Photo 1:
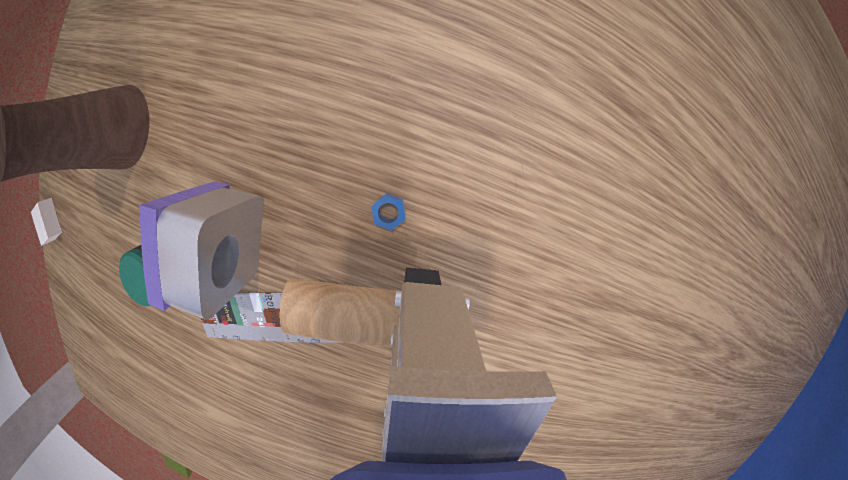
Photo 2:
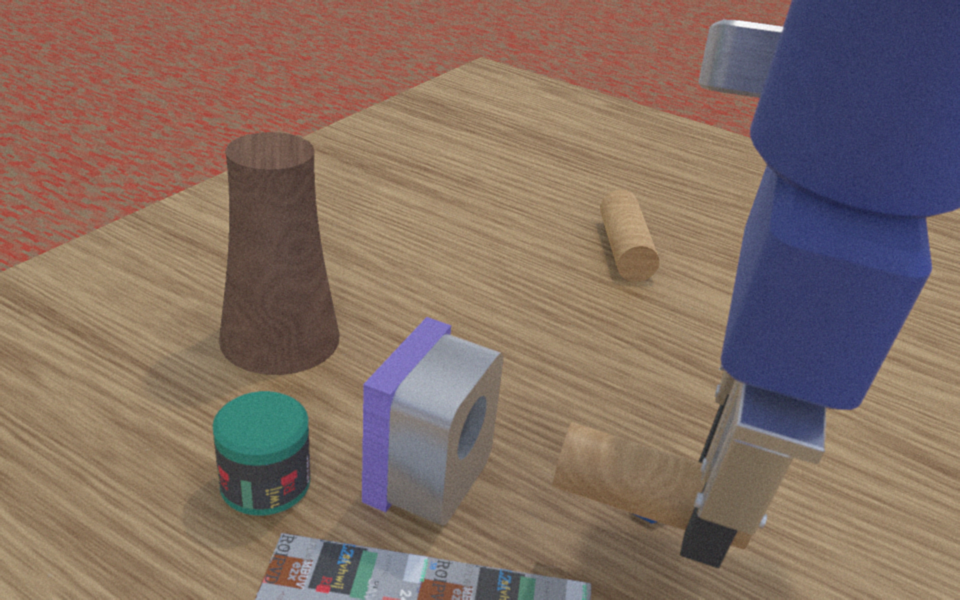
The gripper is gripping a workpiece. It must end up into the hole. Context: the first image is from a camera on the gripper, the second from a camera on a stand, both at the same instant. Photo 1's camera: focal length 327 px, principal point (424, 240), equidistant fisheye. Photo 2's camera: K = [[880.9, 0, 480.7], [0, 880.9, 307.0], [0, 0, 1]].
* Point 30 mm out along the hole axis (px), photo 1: (279, 277)
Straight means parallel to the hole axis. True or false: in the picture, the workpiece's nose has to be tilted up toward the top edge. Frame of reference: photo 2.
True
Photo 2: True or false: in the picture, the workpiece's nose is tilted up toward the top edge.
False
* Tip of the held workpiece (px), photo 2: (562, 454)
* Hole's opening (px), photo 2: (472, 427)
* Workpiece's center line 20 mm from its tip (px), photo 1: (332, 312)
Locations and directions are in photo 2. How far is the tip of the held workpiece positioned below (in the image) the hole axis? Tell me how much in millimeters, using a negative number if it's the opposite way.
-2.6
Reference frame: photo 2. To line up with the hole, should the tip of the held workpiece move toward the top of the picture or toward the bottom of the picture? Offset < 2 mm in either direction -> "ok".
Down
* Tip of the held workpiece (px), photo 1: (289, 305)
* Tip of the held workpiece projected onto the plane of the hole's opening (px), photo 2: (467, 418)
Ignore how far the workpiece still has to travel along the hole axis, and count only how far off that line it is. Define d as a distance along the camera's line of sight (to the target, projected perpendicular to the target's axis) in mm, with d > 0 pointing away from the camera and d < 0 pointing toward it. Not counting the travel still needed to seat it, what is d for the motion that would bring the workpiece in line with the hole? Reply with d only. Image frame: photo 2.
11.9
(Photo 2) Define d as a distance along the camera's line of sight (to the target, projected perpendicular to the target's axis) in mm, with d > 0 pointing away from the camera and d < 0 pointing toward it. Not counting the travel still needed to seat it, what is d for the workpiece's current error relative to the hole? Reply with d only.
-11.9
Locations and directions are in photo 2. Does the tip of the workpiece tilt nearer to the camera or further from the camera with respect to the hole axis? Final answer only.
Nearer
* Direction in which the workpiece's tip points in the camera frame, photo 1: [-0.99, -0.11, -0.08]
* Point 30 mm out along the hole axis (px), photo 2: (542, 454)
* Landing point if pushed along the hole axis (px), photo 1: (215, 282)
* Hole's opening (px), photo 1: (225, 262)
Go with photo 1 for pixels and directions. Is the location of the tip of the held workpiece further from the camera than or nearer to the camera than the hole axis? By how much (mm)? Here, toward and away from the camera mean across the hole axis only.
5.0 mm nearer
